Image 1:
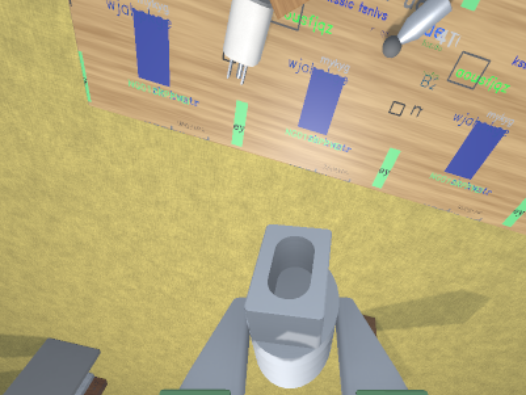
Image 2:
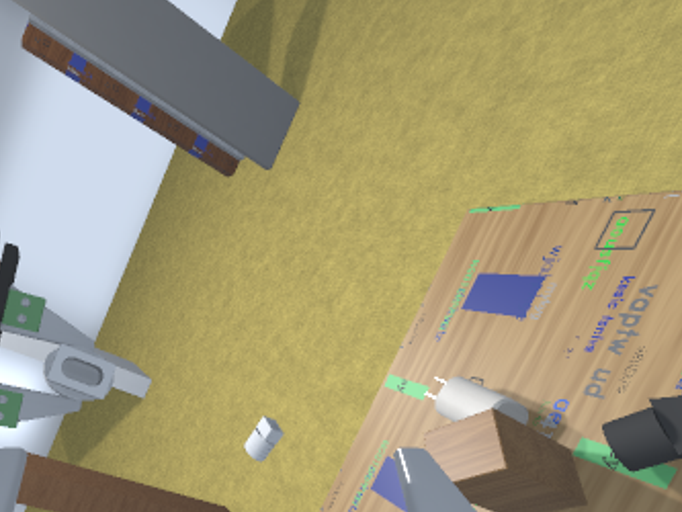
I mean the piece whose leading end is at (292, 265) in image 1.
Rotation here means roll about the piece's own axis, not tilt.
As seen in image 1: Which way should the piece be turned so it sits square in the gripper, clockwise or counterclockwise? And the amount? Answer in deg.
counterclockwise, 8 degrees

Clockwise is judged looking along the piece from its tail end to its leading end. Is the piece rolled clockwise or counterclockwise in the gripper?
counterclockwise

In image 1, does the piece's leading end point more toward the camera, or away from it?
toward
